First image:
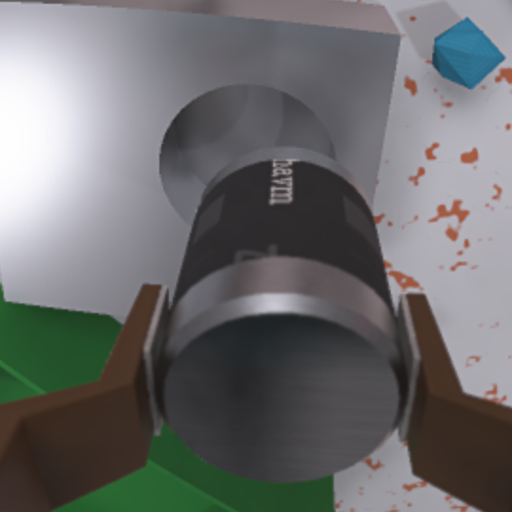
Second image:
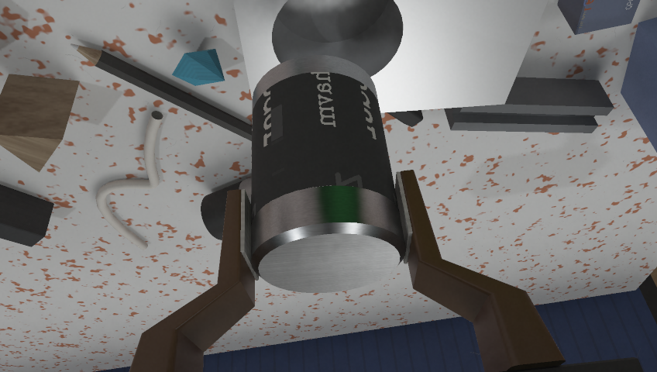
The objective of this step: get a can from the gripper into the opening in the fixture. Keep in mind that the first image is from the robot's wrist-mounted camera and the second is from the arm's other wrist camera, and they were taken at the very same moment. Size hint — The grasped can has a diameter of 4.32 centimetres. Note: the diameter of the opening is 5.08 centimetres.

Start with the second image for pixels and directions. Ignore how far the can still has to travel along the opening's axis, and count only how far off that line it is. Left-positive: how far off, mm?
11.2 mm
